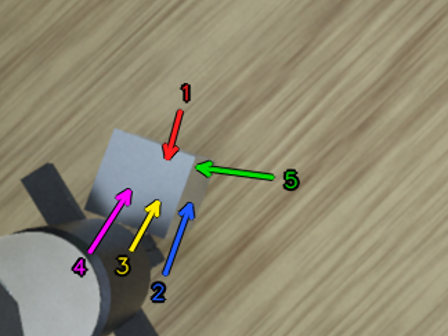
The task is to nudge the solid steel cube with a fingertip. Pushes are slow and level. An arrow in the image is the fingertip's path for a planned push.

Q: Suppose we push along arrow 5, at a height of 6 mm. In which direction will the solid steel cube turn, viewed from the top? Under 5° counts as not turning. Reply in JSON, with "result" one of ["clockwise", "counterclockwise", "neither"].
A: {"result": "counterclockwise"}
